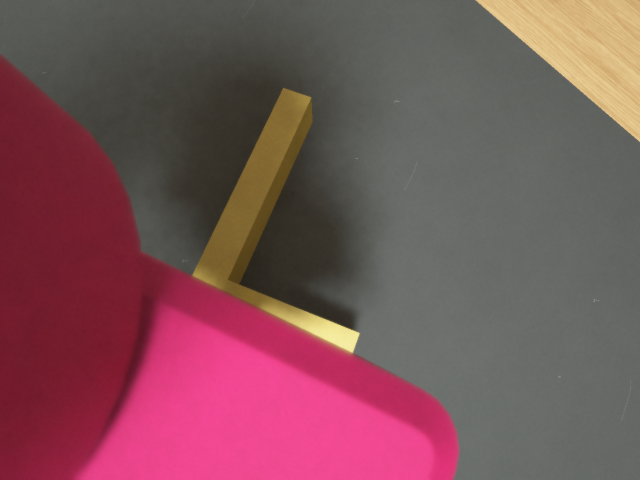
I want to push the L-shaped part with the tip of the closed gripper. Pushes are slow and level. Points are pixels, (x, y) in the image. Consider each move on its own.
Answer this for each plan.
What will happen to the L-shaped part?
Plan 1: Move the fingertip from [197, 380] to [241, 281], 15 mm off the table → It slides along with almost no turn.
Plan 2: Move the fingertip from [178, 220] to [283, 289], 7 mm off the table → It slides, and turns counterclockwise by about 25° (seen from above).
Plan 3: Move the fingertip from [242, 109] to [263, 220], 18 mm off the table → It slides, and turns clockwise by about 20° (seen from above).
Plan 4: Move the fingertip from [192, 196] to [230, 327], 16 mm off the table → It slides, and turns counterclockwise by about 20° (seen from above).
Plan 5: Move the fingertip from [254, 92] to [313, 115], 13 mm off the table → It slides, and turns clockwise by about 20° (seen from above).
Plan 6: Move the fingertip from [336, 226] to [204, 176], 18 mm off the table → It slides, and turns counterclockwise by about 25° (seen from above).
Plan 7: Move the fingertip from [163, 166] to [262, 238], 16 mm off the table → It slides along with almost no turn.
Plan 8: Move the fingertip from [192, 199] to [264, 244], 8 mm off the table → It slides along with almost no turn.
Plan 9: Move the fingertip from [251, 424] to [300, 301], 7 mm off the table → It slides, and turns counterclockwise by about 5° (seen from above).
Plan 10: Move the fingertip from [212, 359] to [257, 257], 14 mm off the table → It slides along with almost no turn.
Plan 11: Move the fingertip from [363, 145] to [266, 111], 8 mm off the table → It slides, and turns counterclockwise by about 25° (seen from above).
